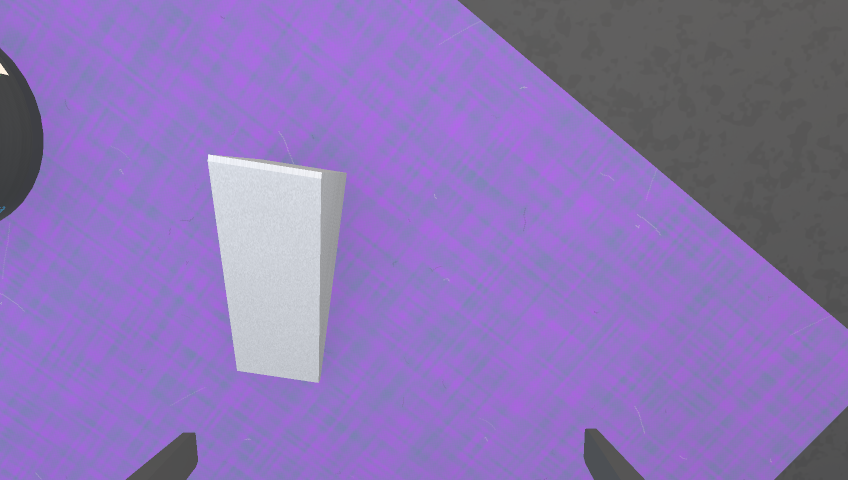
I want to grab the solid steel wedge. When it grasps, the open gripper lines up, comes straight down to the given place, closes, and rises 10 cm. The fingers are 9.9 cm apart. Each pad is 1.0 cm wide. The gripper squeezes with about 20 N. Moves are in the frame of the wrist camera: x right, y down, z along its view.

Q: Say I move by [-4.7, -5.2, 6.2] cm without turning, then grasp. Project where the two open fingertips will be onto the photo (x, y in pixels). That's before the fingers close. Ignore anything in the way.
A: [160, 242] and [408, 239]

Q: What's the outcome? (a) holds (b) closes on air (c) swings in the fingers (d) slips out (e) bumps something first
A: a

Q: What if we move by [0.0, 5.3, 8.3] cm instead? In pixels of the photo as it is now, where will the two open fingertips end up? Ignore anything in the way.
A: [294, 476] and [515, 474]
